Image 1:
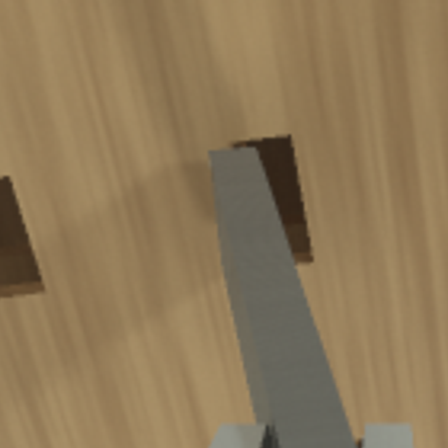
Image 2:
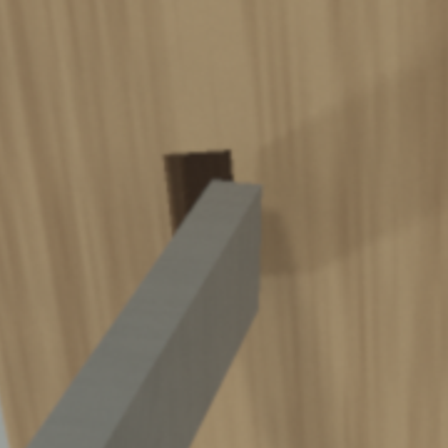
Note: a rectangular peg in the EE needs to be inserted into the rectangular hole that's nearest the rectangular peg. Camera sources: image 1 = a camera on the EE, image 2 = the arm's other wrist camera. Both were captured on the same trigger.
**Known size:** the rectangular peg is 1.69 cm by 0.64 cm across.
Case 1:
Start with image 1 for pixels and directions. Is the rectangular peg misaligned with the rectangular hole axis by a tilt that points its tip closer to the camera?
no

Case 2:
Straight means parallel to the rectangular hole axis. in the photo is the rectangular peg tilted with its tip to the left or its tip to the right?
left

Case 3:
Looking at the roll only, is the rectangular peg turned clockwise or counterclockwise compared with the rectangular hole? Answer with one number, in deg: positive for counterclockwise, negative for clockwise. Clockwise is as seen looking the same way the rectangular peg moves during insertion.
-6

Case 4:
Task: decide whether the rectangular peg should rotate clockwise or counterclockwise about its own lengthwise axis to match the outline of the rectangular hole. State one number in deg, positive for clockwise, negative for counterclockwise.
-6

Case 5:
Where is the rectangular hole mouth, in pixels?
(272, 204)

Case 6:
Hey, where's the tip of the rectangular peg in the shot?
(237, 205)

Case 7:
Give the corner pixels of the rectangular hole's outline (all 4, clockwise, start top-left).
(228, 142), (291, 134), (314, 262), (255, 270)

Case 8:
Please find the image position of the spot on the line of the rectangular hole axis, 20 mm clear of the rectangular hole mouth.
(267, 261)

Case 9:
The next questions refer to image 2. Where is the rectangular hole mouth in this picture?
(204, 224)

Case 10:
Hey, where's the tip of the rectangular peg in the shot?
(237, 243)

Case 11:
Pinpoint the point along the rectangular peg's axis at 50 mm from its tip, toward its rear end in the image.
(130, 426)

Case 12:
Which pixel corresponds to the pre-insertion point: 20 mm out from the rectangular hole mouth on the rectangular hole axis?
(189, 285)

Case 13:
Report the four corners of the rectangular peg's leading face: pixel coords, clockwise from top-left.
(222, 186), (255, 189), (253, 298), (221, 295)

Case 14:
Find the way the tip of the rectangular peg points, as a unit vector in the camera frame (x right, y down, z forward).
[0.24, -0.56, 0.79]

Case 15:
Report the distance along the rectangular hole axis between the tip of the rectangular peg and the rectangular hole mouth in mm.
3.1 mm

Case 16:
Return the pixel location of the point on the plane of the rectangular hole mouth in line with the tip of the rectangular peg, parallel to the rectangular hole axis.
(239, 234)

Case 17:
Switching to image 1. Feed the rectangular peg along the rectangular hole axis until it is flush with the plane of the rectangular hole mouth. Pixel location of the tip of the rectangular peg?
(238, 197)

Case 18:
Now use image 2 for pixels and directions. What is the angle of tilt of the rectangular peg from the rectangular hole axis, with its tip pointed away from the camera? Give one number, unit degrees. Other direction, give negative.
-2

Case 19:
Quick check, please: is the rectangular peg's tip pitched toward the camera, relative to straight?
Yes
